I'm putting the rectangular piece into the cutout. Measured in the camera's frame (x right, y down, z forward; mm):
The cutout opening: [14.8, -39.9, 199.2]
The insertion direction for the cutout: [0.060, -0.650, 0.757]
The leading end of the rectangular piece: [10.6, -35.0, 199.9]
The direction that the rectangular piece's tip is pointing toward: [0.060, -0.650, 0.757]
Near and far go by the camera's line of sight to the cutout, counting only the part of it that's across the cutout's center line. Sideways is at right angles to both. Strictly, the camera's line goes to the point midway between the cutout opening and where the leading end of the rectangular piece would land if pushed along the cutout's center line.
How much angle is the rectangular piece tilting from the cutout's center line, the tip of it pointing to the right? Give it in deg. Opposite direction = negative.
0
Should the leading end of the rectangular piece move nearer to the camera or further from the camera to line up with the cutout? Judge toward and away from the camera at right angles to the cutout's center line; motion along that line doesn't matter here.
nearer
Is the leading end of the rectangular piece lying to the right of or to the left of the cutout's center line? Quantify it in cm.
0.41 cm left
